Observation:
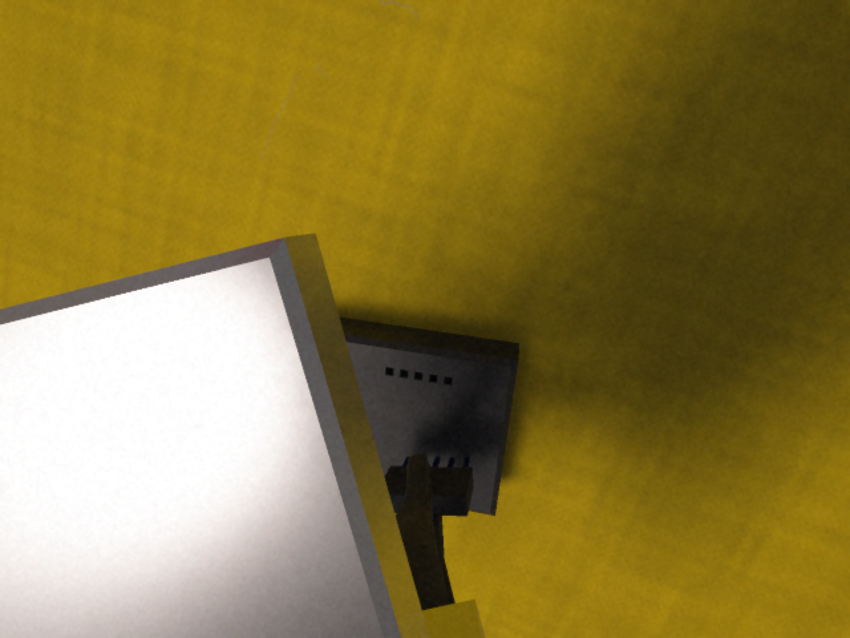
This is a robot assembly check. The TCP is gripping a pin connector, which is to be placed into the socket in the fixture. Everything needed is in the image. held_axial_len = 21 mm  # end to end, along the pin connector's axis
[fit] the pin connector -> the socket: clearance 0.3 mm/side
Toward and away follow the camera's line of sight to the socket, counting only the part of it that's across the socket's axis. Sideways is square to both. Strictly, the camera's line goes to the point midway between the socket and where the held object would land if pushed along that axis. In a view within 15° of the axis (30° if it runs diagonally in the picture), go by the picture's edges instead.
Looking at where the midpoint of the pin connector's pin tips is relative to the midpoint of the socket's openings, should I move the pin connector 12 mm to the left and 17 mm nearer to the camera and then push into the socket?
Not yet. Tilt the pin connector's tail end 2° further from the camera, pivoting on its leading end. Twist it 10° clockwise, as seen from its tail end. Then make that move, and guide it straight in.
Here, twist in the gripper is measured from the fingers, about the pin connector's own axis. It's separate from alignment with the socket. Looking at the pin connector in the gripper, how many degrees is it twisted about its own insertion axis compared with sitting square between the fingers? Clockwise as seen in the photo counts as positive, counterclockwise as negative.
10°
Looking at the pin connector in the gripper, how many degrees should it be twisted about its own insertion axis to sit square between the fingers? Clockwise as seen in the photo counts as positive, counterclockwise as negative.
-10°
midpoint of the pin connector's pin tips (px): (437, 458)
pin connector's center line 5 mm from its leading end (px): (434, 468)
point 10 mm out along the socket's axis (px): (409, 391)
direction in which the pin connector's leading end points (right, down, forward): [0.19, -0.19, 0.96]
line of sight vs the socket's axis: 23°
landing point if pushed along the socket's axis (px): (438, 456)
